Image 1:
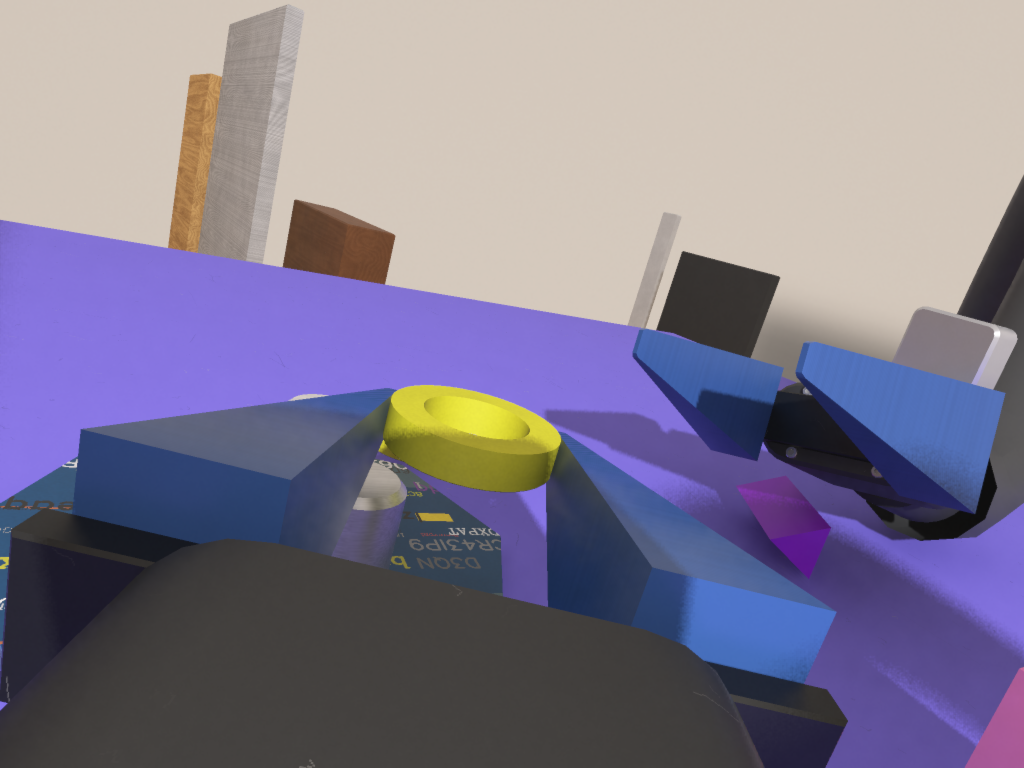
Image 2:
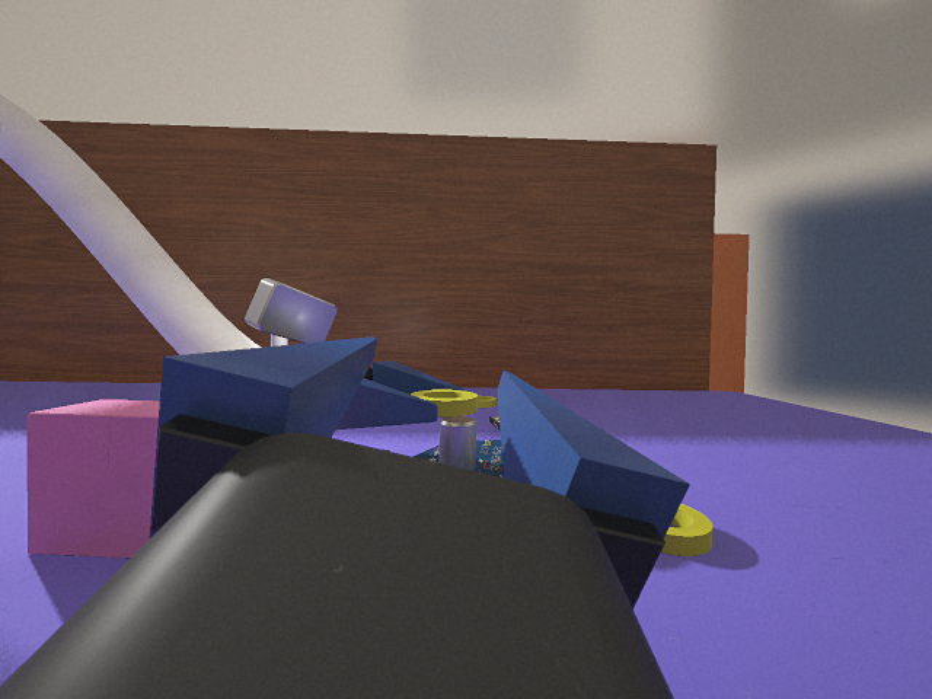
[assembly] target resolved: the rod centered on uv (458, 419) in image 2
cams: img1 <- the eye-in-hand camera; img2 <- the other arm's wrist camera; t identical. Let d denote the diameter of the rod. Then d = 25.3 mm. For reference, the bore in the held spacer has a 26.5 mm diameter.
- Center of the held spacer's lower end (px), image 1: (467, 451)
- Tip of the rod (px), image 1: (357, 476)
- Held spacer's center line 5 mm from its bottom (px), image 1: (472, 432)
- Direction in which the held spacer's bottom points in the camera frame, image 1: [-0.26, 0.93, 0.25]
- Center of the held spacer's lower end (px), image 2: (443, 409)
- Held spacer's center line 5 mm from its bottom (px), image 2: (443, 401)
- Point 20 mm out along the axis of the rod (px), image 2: (458, 390)
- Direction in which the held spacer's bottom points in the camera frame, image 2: [-0.02, 1.00, 0.02]
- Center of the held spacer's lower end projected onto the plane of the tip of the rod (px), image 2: (443, 427)
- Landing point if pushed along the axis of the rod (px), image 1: (457, 492)
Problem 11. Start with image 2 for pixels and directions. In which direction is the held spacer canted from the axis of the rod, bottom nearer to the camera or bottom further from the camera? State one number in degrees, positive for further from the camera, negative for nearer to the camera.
0
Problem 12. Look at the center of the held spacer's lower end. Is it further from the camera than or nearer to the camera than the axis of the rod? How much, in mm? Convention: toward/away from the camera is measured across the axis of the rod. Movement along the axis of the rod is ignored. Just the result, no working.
Nearer, 23 mm
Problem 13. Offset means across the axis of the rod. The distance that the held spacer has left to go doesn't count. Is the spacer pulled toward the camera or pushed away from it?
pulled
